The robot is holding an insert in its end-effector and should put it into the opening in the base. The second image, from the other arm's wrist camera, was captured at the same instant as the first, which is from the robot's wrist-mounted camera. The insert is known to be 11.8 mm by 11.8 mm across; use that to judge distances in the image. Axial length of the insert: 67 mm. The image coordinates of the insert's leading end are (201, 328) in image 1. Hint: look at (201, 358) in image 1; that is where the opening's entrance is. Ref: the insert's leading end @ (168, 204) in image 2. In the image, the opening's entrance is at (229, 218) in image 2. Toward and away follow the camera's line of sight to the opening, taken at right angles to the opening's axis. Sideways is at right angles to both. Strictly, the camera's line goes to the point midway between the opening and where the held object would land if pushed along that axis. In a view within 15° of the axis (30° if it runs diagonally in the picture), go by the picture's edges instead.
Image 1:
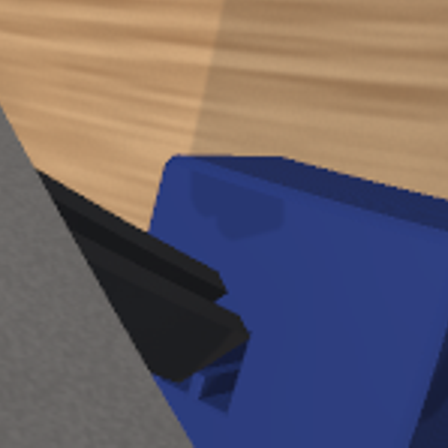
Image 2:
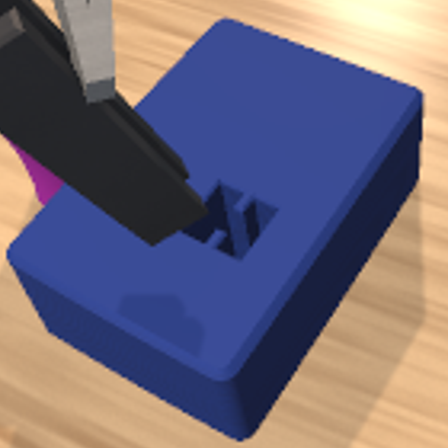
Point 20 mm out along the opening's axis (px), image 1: (107, 374)
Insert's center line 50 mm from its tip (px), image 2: (33, 81)
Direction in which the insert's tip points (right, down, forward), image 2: [0.15, 0.39, 0.91]
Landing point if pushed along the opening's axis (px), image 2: (178, 238)
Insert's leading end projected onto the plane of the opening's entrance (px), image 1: (247, 320)
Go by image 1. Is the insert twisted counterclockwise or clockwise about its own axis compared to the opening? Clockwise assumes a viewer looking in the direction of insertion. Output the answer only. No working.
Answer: Clockwise
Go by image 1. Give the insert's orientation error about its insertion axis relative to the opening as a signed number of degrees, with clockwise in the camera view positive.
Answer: 34°
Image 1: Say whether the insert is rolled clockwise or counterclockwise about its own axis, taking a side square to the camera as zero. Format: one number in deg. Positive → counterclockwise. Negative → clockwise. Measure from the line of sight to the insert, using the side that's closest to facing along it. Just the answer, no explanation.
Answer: -35
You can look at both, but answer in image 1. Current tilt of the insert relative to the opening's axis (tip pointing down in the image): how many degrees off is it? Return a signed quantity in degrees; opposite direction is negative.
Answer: +18
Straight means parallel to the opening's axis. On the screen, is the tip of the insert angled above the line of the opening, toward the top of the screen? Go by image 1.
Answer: No
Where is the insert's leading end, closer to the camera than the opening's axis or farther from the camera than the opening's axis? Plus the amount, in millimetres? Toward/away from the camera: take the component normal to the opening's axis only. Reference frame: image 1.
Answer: Closer, 9.4 mm
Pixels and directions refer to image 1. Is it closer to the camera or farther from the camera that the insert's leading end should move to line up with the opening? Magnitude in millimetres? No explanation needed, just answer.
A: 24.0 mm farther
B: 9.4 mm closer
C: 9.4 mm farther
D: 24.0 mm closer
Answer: C
